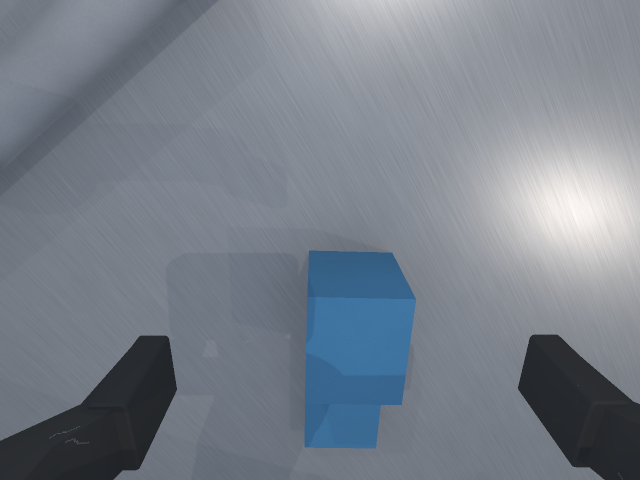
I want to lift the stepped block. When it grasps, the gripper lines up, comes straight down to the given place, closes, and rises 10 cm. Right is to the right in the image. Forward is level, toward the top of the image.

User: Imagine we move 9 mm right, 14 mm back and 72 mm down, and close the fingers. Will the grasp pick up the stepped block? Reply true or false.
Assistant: true

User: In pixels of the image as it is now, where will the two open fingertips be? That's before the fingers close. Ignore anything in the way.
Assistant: [249, 288] and [457, 288]

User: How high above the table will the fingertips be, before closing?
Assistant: 29 mm

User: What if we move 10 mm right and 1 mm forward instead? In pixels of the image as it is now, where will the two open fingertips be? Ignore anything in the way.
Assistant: [208, 360] and [557, 359]

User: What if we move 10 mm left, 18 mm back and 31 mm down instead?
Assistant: [181, 349] and [445, 348]

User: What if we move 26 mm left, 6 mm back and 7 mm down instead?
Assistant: [100, 366] and [425, 365]

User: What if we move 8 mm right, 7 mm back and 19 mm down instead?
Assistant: [219, 342] and [511, 342]

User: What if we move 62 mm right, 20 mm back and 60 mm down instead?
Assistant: [363, 312] and [580, 312]

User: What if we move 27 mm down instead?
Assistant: [200, 313] and [483, 313]

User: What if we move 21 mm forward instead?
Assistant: [163, 299] and [537, 298]

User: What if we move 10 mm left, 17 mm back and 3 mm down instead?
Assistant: [153, 402] and [475, 401]
